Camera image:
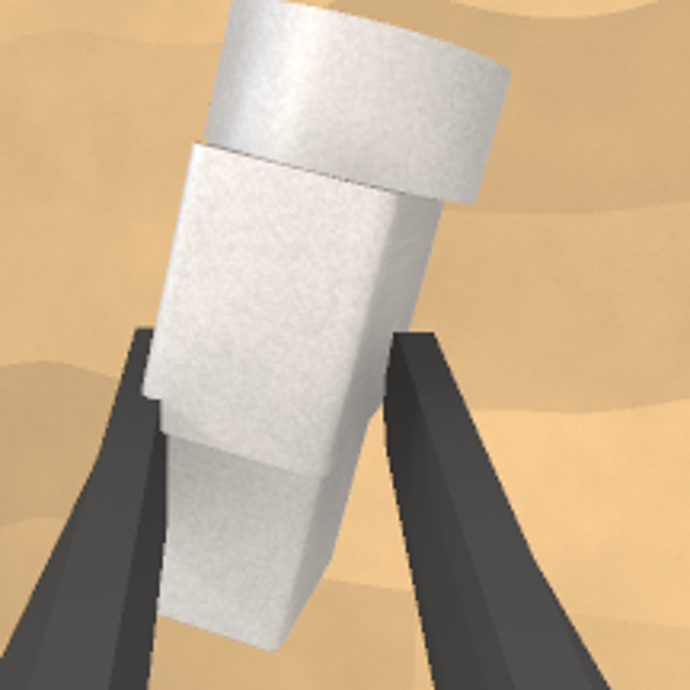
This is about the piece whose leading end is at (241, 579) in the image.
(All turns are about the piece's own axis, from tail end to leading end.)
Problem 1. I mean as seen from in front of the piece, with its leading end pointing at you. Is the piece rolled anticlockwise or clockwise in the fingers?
anticlockwise

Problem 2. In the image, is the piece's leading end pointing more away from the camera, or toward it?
away
